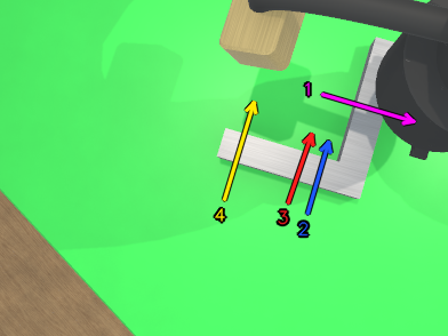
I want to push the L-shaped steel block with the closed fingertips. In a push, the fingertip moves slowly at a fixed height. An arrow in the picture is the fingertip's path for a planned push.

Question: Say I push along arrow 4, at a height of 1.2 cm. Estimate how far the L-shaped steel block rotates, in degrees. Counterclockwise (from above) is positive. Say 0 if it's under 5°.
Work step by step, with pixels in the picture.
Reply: The push goes from (224, 199) to (253, 102).
In the picture, it goes mostly up.
The center of mass is at (328, 136).
The push's line passes left of the center of mass.
Pushing up, left of the center of mass, turns it clockwise.
Answer: -33
